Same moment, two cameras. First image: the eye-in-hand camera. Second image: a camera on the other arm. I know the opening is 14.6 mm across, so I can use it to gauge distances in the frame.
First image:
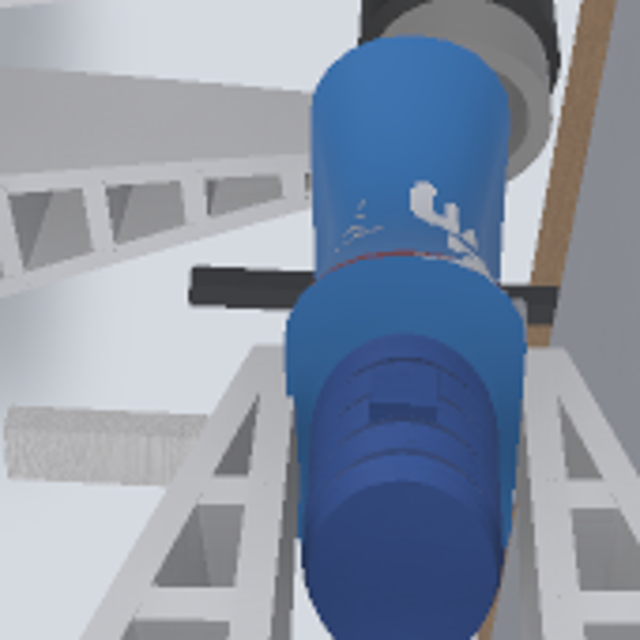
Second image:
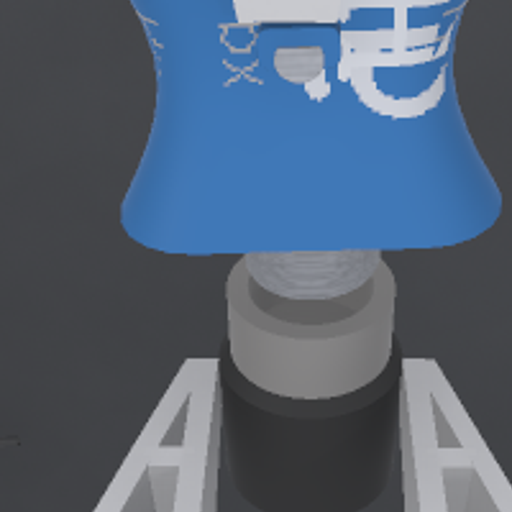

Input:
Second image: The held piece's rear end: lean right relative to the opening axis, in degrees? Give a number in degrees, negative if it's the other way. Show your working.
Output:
Tip at (313, 260)
20 mm back along its center line: (305, 92)
If it were straight, that would be at (315, 92)
The difference has a component of 9.8 px left
At about 10.5 px/mm, that's 9.8 / 10.5 = 0.9 mm
Its rear end leans asin(0.9 / 20) = 3° that way, so its tip points right
Final answer: -3
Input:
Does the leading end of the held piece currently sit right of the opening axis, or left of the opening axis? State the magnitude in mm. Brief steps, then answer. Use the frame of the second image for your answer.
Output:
Tip at (313, 260), opening at (311, 284)
Gap along the axis ≈ 7.3 mm
Pushed straight in, it lands at (312, 312)
Its miss has a component of 1.8 px right
Scale that way ≈ 8.84 px/mm
Offset = 1.8 / 8.84 = 0.2 mm
Final answer: Right, 0.2 mm
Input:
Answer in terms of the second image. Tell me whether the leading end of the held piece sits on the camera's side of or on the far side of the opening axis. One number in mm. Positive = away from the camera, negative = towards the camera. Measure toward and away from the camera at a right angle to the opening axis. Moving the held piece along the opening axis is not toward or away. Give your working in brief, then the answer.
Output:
The second image: tip at (313, 260), opening at (311, 284)
The first image: tip at (409, 163), opening at (459, 120)
Let g be the gap along the axis, d the offset away from the second image's camera, and s the offset to the right in the second image
s ≈ 0.2 mm
In the second image it looks 2.6 mm out along the axis: 0.79 g + 0.61 d = 2.6
In the first image it looks -5.2 mm across the axis (right is positive): 1.0 d - 0.05 s = -5.2
Solving: g = 7.3 mm, d = -5.2 mm
Final answer: -5.2
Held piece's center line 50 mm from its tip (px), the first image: (402, 540)
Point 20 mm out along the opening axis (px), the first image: (462, 244)
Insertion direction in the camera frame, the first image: [-0.04, -0.73, 0.68]
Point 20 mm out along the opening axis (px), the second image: (312, 132)
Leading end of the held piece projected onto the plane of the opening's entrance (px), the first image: (410, 121)
